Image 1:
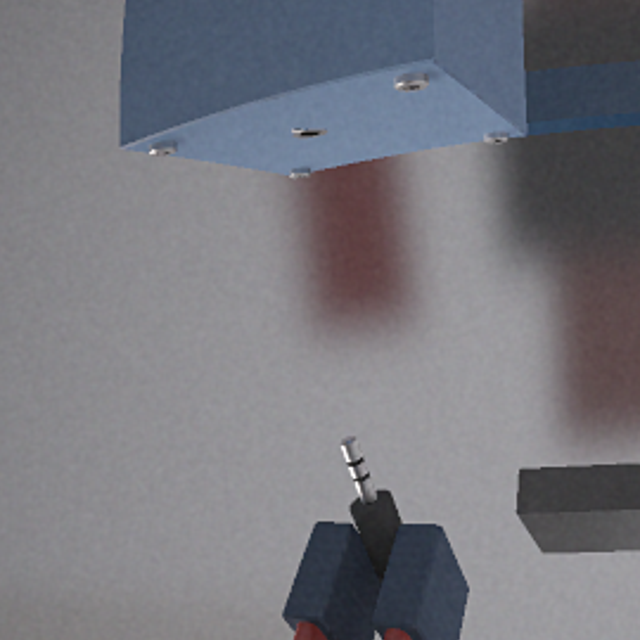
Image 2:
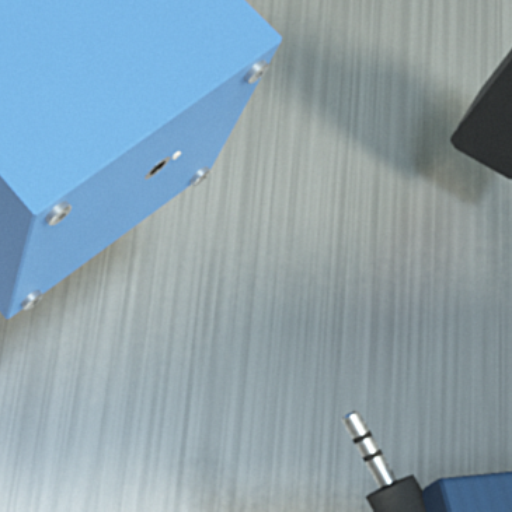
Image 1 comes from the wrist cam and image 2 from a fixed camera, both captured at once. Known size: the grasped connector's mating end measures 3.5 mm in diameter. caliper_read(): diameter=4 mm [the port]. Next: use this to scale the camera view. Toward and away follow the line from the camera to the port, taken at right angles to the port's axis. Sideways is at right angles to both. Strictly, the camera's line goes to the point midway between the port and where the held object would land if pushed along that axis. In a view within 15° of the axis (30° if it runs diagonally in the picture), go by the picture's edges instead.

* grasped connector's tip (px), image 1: (347,438)
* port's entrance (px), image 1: (309,133)
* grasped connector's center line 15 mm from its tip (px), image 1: (371,505)
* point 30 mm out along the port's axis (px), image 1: (320,296)
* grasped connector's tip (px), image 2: (348,413)
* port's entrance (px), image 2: (157,167)
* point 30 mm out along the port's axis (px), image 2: (262,283)
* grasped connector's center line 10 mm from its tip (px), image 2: (377,464)
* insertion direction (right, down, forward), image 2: [-0.61, -0.73, 0.31]
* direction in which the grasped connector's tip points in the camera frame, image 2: [-0.42, -0.86, 0.28]
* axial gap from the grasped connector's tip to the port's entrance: 57.5 mm
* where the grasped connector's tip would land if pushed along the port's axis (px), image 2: (138,180)
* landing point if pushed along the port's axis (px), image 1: (319,138)

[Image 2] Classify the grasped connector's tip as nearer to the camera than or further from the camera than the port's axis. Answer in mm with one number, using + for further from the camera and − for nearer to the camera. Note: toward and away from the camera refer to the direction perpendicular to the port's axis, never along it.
-2.9

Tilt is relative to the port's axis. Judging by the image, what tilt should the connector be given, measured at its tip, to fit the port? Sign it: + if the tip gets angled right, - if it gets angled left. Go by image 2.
-13°

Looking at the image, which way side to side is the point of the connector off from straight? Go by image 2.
Right

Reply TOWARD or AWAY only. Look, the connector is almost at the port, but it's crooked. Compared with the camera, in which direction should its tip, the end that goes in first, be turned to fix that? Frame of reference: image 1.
AWAY
